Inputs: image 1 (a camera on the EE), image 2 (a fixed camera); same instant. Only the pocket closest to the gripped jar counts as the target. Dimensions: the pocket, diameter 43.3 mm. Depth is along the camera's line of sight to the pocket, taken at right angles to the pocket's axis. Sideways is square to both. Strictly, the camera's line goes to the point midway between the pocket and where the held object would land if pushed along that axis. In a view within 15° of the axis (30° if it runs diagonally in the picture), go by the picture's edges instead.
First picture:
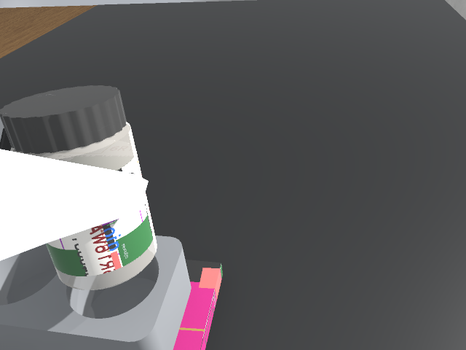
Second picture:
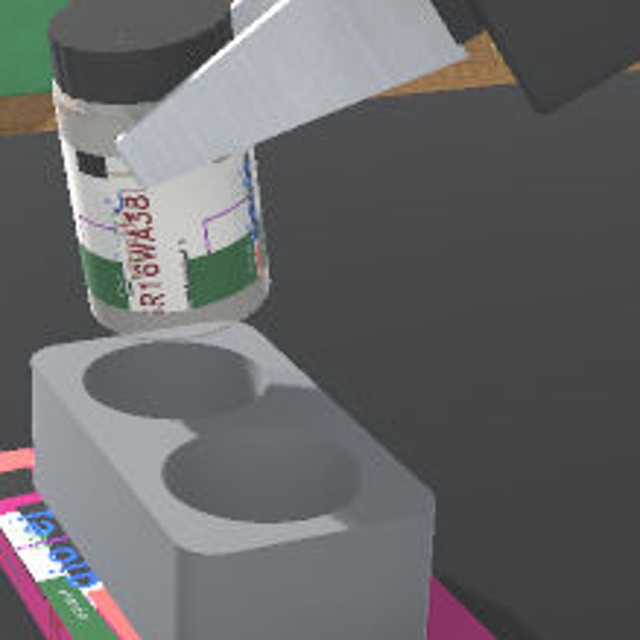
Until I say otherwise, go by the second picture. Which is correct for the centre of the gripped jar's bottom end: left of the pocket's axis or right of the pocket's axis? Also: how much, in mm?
Right, 1.2 mm
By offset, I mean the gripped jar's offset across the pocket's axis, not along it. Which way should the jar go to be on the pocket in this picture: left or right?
left
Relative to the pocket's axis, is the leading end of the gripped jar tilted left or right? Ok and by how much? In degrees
Right, 8°
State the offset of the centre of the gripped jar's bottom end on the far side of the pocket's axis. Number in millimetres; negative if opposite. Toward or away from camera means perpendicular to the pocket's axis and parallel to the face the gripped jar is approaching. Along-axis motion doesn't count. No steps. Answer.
5.6
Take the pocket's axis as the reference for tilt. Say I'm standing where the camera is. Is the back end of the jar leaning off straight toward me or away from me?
Toward
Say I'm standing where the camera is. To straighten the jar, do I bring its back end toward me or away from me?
Away
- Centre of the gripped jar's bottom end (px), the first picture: (109, 258)
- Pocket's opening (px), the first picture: (113, 277)
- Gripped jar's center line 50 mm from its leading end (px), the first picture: (78, 153)
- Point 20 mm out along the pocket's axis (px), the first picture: (101, 248)
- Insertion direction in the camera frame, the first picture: [0.07, 0.79, 0.60]
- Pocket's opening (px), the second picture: (174, 378)
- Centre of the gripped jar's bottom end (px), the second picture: (181, 299)
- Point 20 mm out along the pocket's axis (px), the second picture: (175, 300)
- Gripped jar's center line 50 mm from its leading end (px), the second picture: (151, 104)
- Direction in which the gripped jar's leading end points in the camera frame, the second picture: [0.12, 0.86, 0.49]
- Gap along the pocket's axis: 18.0 mm
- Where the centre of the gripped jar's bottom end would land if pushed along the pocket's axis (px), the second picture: (180, 369)
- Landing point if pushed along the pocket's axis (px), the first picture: (119, 283)
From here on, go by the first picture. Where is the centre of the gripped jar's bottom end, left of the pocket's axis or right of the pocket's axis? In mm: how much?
Right, 1.5 mm
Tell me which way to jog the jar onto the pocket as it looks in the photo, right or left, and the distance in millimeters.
Left, 1.5 millimeters
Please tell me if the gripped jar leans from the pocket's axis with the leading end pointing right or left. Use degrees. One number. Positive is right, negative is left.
-4
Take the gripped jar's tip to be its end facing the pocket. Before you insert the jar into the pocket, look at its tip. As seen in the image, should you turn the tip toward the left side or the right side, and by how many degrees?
The right side, 4 degrees
